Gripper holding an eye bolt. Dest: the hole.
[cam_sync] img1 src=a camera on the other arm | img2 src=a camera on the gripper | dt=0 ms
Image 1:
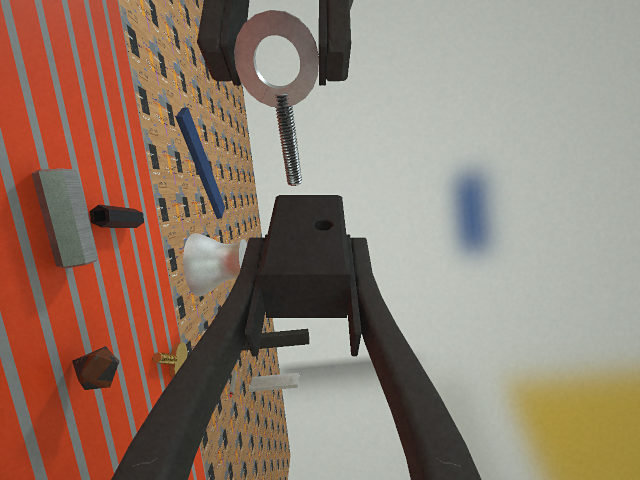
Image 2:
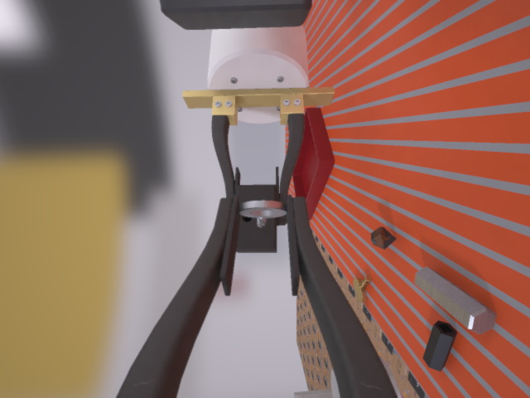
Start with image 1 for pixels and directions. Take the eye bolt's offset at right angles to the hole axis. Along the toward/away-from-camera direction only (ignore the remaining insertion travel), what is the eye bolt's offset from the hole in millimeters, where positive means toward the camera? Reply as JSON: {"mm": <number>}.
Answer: {"mm": -6.6}
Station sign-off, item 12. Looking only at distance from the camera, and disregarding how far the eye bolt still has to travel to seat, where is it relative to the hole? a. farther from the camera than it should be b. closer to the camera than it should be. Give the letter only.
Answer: a
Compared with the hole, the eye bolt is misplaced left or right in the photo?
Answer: Left
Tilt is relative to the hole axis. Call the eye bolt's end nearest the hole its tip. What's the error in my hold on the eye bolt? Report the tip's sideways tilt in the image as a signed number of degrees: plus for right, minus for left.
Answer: 4°
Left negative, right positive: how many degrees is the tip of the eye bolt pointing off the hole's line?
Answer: 4°
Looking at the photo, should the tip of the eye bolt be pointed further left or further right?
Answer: It should be pointed further left.
